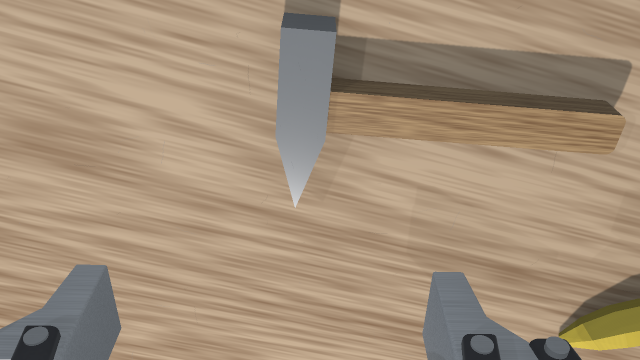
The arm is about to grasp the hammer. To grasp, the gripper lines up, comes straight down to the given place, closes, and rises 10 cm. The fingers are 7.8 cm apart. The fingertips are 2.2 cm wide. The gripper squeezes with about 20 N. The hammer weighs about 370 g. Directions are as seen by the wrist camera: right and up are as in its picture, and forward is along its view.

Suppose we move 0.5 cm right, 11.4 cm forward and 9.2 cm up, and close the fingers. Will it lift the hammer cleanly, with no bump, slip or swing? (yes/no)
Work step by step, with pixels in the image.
Open fingertips: [219, 42] and [390, 46]
Their height above the table: 1.6 cm
Way in: clear.
The fingers overlap it by 0.9 cm from their tips.
Width at the pads: 2.4 cm
Once gripped, the pads press on it head-on.
Weight: about 370 g
Center of mass: [319, 100], 3.1 cm horizontally from the middle of where it's gripped
The pads can hold that.
Answer: yes
